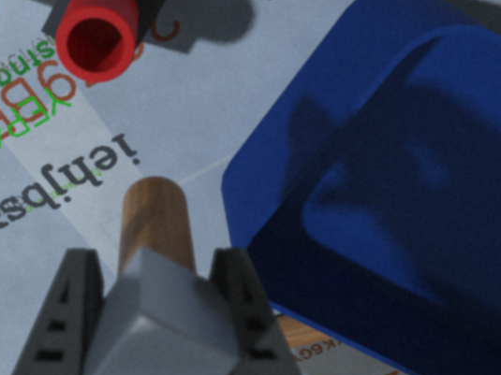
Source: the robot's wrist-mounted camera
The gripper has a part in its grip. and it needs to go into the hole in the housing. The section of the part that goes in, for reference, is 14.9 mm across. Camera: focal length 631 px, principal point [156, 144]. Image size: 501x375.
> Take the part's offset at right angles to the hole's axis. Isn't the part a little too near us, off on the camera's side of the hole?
No

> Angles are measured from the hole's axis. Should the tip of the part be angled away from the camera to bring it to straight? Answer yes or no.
no

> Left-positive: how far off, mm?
-18 mm
